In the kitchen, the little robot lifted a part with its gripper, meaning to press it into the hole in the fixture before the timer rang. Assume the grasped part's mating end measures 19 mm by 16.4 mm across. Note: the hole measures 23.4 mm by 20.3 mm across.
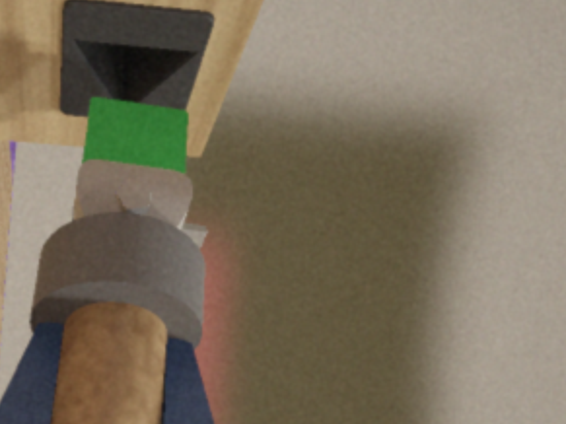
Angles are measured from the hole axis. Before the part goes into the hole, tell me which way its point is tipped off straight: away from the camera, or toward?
Away

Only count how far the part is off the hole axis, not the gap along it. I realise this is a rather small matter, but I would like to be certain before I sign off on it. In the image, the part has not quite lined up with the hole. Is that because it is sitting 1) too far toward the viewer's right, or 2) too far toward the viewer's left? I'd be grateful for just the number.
1

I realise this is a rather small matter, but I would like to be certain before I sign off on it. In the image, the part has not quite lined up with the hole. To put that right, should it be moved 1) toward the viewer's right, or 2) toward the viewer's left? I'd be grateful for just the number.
2

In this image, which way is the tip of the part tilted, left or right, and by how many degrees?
Right, 4 degrees

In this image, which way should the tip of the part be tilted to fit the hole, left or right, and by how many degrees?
Left, 4 degrees

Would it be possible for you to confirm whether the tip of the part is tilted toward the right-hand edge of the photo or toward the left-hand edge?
It is tilted toward the right-hand edge.

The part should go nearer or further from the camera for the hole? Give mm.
Nearer, 1 mm.

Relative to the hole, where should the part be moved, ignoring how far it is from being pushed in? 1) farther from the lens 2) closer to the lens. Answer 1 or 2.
2

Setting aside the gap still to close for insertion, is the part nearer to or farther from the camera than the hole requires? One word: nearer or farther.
farther
